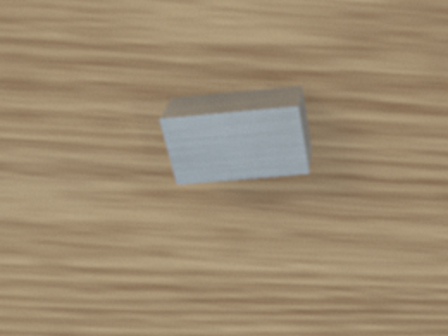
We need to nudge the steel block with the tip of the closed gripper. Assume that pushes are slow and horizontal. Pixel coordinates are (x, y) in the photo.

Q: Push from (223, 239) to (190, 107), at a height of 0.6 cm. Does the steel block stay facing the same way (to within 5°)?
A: No.
